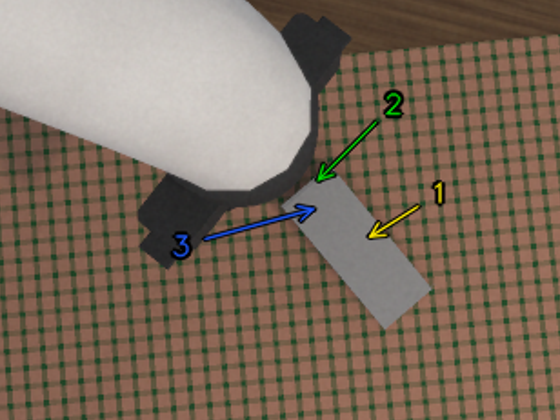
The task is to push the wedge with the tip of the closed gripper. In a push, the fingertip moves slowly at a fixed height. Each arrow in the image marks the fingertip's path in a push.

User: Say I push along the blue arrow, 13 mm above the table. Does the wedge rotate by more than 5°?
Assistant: Yes.
